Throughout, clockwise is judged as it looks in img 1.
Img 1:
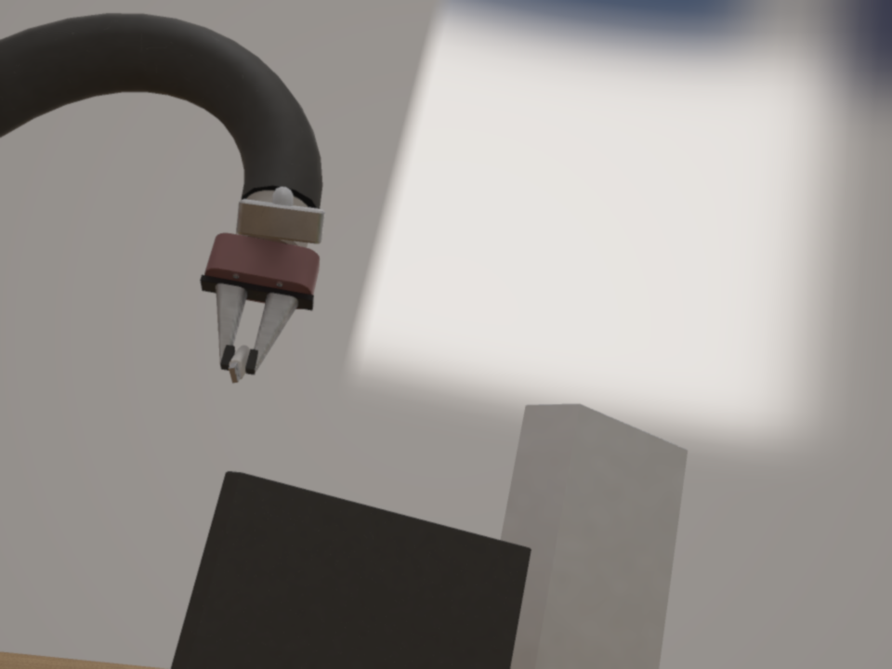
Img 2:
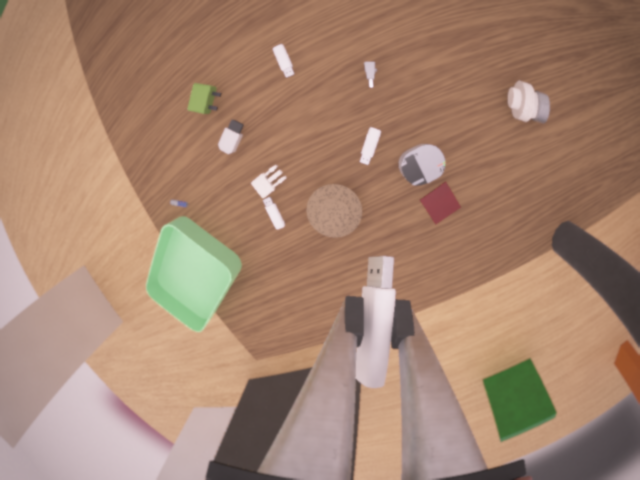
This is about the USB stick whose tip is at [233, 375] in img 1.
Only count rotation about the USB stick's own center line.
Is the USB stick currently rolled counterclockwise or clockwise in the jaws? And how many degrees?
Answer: counterclockwise, 21°

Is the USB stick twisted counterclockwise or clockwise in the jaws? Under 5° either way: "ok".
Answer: counterclockwise

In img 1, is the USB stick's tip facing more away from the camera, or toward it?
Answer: toward
